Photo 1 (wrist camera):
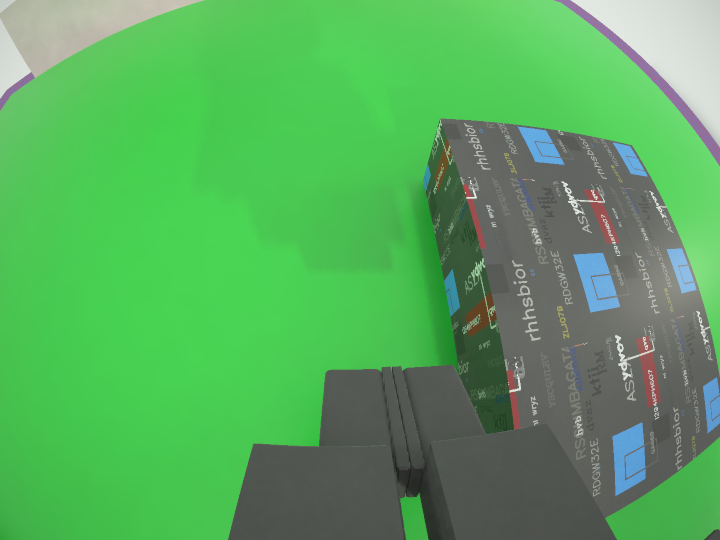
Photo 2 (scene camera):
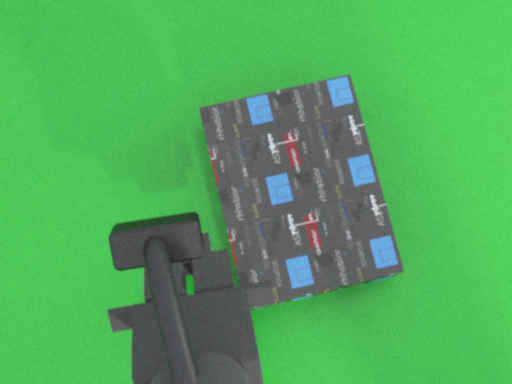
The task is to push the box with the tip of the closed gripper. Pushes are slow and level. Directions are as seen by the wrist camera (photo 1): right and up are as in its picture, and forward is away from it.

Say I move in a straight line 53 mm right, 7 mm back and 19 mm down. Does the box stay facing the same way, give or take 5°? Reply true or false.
false

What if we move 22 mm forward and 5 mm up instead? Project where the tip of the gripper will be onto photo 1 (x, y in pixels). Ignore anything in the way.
[384, 345]

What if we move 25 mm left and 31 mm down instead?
[299, 478]
